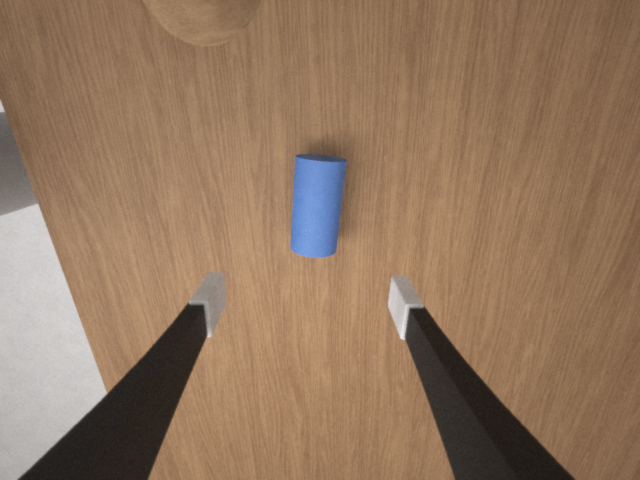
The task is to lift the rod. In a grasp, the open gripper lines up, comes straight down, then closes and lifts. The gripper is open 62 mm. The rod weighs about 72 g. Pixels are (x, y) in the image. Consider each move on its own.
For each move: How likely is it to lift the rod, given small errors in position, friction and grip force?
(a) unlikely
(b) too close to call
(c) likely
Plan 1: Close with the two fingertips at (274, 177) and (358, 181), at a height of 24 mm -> b
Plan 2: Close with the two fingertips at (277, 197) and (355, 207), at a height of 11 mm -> c
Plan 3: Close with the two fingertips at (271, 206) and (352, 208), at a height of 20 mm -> c
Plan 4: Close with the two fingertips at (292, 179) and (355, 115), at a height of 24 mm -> a
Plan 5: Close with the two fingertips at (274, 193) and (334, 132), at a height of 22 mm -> a
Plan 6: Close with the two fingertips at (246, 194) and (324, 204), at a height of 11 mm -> a
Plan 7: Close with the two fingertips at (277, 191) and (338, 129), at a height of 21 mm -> a
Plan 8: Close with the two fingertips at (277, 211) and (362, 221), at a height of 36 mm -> a
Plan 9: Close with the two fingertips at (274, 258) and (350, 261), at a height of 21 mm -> a
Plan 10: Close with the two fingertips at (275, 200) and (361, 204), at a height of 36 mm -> a
